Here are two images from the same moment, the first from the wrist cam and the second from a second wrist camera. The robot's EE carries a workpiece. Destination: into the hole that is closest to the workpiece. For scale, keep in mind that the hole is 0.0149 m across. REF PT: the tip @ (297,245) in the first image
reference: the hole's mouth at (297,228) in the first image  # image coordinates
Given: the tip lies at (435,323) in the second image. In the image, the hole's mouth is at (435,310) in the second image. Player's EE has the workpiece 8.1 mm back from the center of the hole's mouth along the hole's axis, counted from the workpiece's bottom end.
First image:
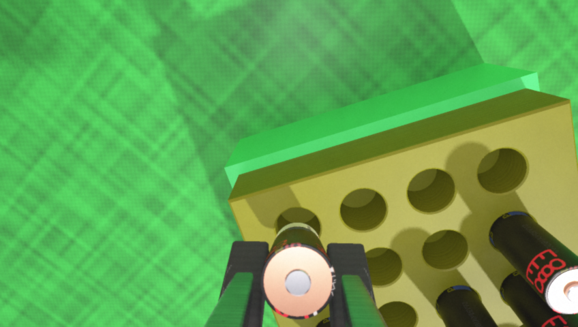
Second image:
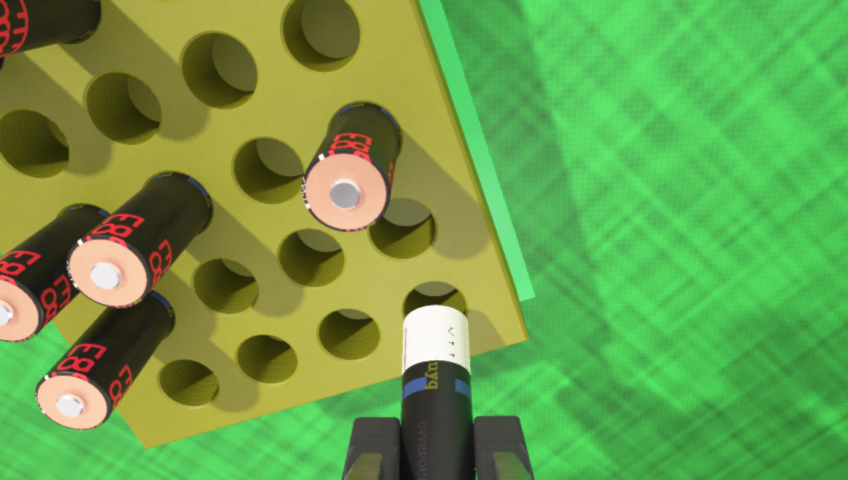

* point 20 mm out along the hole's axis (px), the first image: (297,261)
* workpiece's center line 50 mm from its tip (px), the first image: (297,281)
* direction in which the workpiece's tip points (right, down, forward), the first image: [0.02, 0.07, 1.00]
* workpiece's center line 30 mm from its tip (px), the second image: (437,454)
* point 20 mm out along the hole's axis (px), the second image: (436,362)
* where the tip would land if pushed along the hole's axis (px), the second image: (435,304)
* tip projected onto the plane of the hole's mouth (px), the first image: (297,233)
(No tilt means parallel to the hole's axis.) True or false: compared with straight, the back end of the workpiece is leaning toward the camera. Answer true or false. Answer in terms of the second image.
false
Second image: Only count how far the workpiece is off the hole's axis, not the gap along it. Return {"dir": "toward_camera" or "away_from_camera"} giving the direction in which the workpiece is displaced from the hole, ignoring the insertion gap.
{"dir": "toward_camera"}
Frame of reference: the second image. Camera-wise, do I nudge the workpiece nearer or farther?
farther
